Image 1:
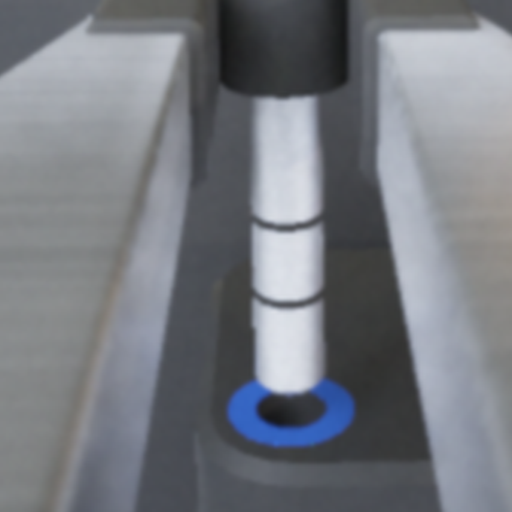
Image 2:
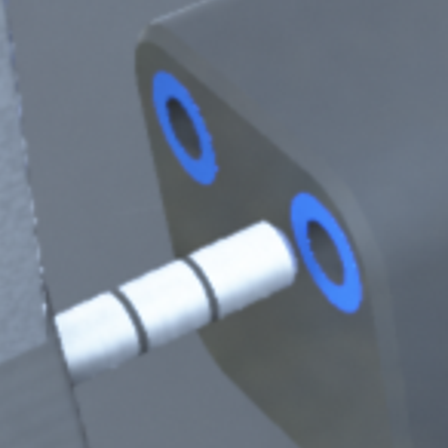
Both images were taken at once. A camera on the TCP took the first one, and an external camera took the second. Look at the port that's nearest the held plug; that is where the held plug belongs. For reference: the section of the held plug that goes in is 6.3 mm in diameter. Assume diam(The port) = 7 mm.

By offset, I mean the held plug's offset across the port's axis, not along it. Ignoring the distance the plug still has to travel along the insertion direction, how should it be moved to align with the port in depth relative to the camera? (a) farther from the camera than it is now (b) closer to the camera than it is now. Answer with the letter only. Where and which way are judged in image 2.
a
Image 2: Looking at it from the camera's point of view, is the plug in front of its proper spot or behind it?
front
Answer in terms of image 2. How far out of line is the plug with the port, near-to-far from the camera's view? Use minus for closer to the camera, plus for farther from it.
-2 mm
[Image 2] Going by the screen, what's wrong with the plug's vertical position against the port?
It's high
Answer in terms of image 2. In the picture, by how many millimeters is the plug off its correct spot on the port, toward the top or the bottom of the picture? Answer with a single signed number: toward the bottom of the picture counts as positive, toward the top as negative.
-2 mm
